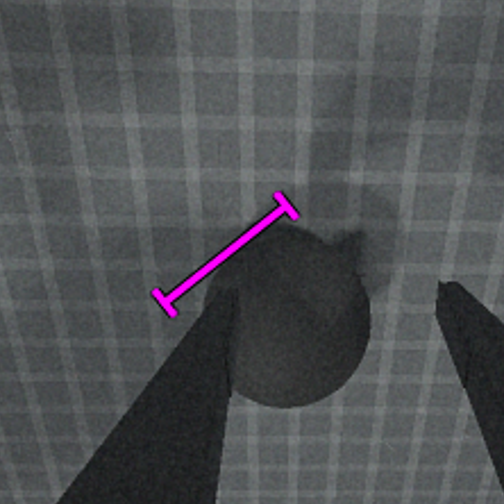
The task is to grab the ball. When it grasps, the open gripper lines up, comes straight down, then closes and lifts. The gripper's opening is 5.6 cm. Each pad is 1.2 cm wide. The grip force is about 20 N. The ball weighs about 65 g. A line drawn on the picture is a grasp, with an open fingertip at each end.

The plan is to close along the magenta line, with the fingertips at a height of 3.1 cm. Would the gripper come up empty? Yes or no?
Yes
